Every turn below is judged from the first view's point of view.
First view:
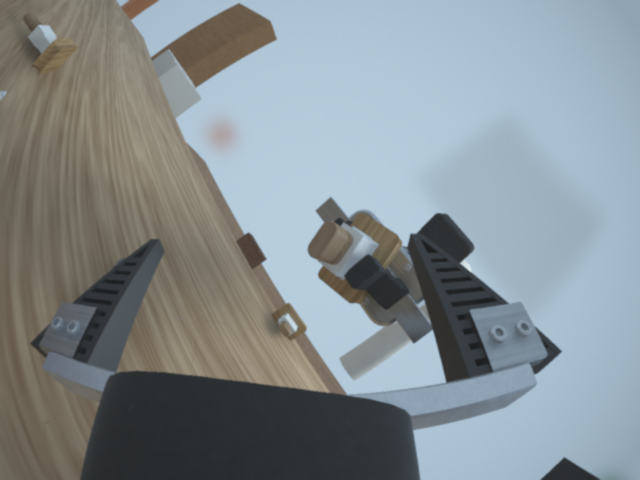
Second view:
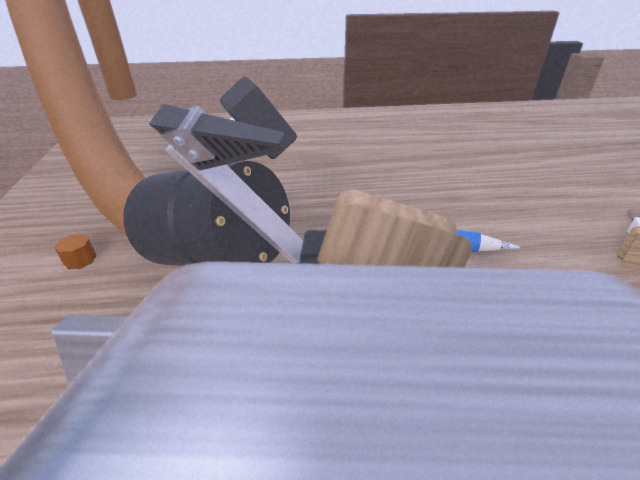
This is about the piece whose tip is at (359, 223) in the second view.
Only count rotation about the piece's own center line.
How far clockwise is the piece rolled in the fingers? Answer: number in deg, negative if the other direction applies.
-16
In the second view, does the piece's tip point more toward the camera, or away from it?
away
